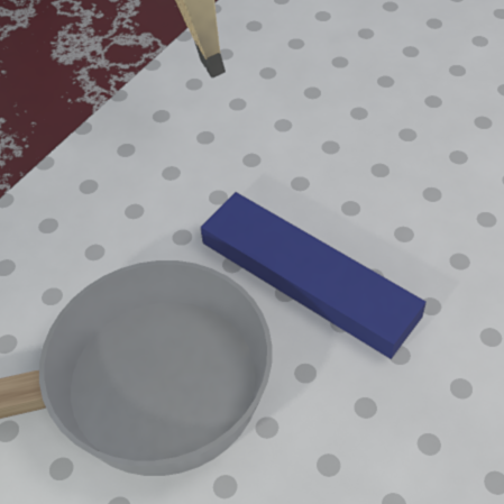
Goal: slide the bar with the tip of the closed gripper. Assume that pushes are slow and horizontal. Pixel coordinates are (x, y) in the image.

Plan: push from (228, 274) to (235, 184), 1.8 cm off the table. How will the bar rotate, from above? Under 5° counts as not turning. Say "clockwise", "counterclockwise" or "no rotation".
clockwise
